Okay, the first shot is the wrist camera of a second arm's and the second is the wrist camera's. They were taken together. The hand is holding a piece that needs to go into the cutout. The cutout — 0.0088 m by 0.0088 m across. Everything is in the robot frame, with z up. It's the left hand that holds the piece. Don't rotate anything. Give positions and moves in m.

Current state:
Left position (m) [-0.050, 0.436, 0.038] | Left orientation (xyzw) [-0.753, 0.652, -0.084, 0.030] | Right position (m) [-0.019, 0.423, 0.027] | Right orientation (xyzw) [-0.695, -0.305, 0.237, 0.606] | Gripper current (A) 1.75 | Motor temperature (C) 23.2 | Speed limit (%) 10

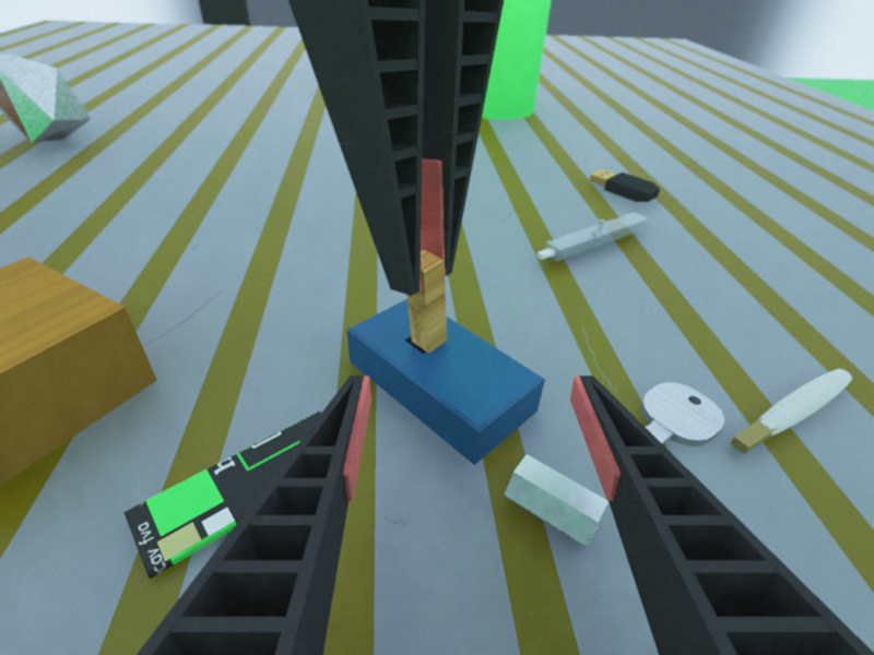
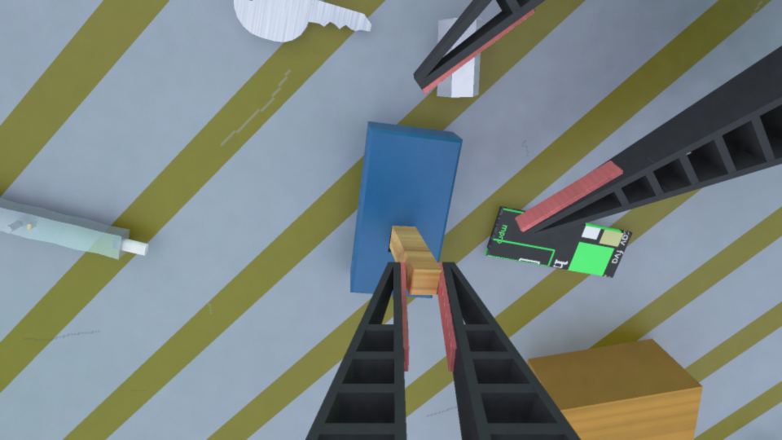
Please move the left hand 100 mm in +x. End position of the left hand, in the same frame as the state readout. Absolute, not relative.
[0.050, 0.436, 0.038]
